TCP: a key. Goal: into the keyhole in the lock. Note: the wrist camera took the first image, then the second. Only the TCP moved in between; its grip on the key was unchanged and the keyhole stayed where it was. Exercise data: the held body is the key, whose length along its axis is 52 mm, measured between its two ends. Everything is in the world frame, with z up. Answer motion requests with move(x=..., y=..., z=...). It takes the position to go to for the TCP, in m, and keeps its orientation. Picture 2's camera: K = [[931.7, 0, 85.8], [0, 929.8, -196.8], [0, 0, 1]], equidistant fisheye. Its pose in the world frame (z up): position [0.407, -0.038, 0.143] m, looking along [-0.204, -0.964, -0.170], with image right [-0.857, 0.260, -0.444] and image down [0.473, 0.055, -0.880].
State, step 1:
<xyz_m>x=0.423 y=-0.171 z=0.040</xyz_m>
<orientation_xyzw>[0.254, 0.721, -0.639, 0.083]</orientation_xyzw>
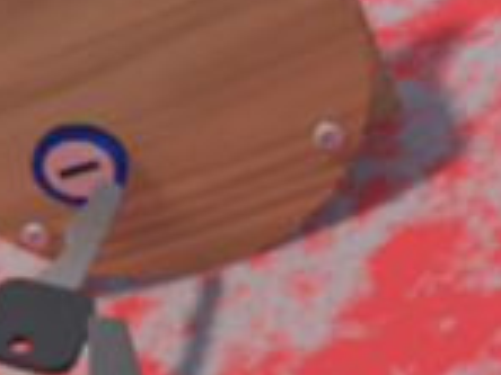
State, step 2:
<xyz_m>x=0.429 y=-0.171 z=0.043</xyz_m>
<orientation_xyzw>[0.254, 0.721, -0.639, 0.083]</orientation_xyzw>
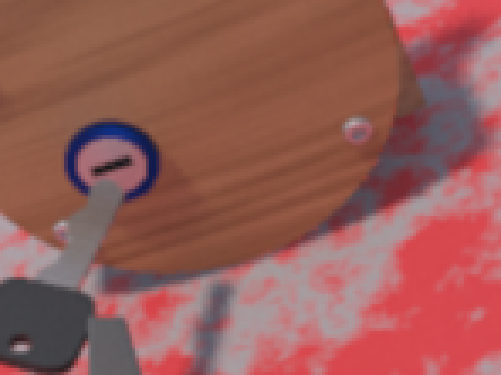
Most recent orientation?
[0.254, 0.721, -0.639, 0.083]
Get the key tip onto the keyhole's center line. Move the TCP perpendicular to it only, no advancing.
move(x=0.429, y=-0.171, z=0.043)
